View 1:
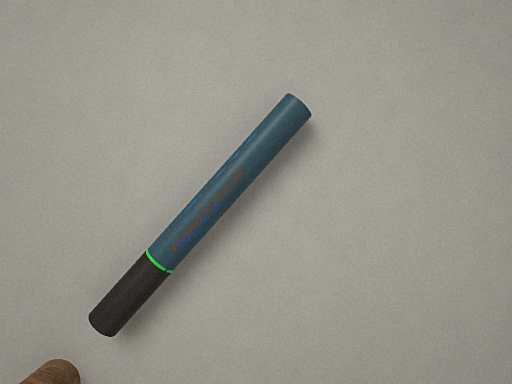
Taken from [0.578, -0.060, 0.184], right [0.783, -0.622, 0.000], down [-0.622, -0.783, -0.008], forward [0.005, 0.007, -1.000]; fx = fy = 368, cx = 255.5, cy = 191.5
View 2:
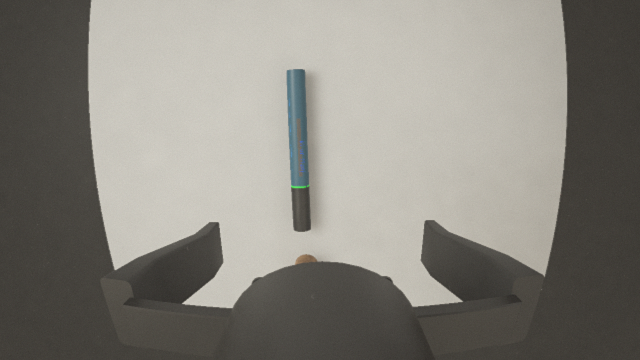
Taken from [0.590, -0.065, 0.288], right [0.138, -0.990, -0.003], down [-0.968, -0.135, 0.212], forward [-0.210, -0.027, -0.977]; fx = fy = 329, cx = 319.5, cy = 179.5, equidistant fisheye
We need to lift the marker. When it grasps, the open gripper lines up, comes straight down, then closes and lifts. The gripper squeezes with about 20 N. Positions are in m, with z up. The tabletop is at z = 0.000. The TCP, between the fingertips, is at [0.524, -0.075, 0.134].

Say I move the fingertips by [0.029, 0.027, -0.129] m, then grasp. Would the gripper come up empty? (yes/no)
no

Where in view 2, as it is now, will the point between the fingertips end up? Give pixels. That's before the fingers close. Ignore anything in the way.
[294, 149]
